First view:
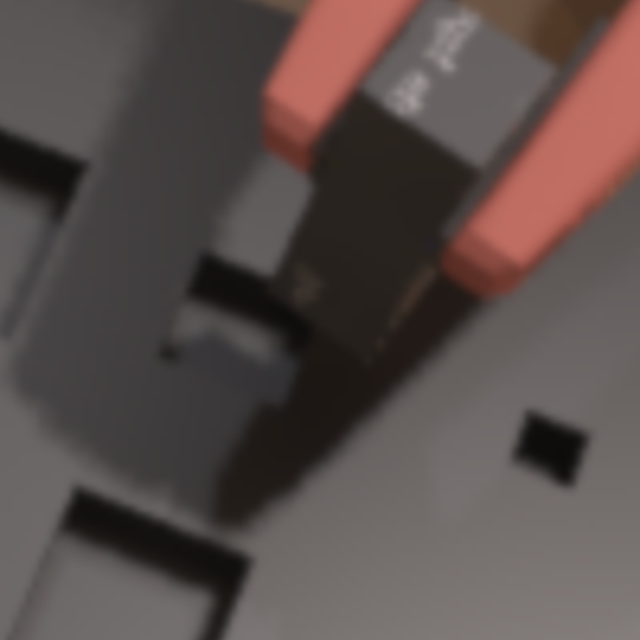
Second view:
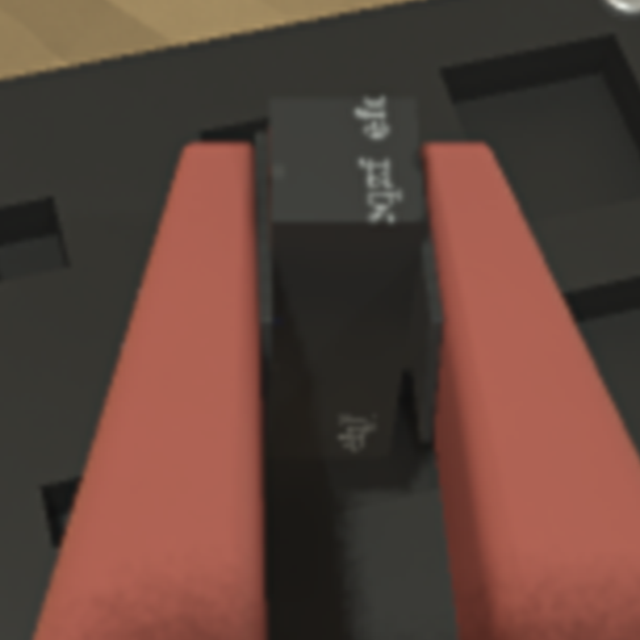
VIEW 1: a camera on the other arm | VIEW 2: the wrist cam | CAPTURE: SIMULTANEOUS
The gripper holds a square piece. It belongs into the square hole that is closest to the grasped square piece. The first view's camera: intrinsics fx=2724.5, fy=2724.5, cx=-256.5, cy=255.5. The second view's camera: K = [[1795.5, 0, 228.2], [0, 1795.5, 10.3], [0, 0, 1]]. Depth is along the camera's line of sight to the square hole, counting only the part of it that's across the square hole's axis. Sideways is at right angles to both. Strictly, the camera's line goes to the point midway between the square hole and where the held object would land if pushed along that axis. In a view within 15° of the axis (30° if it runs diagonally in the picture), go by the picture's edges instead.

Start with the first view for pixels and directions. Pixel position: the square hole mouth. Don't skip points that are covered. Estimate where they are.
[242, 327]

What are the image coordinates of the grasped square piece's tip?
[350, 281]

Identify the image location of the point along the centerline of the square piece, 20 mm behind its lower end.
[402, 184]

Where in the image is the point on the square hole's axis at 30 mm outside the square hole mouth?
[304, 178]

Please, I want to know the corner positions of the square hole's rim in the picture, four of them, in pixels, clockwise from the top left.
[202, 248], [327, 297], [283, 408], [157, 357]

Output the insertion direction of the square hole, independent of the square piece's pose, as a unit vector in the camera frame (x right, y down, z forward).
[-0.01, 0.45, 0.89]

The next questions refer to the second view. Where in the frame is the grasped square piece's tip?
[324, 401]

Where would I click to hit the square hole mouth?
[382, 437]

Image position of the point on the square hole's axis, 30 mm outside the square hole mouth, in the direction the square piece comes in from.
[416, 288]

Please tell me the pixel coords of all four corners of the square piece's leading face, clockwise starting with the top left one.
[262, 346], [381, 346], [388, 457], [263, 457]

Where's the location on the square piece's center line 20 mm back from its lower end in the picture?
[334, 287]

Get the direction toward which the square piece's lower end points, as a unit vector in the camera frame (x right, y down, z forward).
[0.00, 0.63, 0.77]

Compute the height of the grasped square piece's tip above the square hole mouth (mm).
14

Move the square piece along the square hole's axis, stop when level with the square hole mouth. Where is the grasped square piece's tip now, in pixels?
[314, 464]

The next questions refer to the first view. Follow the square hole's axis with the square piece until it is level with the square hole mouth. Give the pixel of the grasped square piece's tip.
[319, 346]

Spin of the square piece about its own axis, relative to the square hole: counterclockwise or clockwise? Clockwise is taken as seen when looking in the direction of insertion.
clockwise

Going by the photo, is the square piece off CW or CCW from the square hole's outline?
It's off 15° CW.

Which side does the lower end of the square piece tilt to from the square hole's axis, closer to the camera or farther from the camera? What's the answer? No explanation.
farther

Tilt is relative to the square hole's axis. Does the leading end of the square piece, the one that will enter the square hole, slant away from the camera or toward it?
away

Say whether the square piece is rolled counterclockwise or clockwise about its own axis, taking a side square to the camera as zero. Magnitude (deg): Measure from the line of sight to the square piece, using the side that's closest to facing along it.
9 degrees clockwise

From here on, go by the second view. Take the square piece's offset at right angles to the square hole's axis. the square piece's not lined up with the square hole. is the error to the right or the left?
to the left

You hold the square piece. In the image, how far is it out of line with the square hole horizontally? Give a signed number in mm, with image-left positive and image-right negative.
+6 mm
